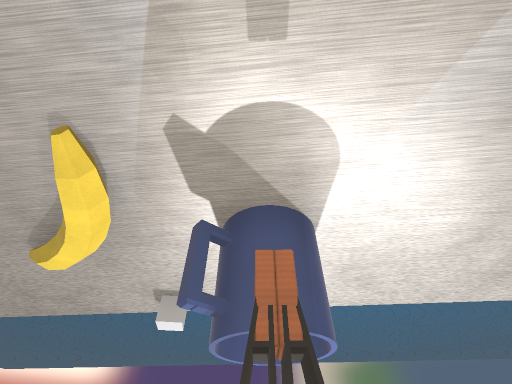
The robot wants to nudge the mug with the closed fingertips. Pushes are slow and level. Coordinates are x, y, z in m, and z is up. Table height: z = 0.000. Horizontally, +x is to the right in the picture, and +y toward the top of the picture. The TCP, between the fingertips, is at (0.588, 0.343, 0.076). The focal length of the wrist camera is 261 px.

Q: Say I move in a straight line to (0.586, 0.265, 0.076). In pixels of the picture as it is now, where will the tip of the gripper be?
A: (264, 322)

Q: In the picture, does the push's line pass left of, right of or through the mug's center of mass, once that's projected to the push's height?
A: Through it

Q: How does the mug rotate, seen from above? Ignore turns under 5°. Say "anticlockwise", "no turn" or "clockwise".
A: no turn
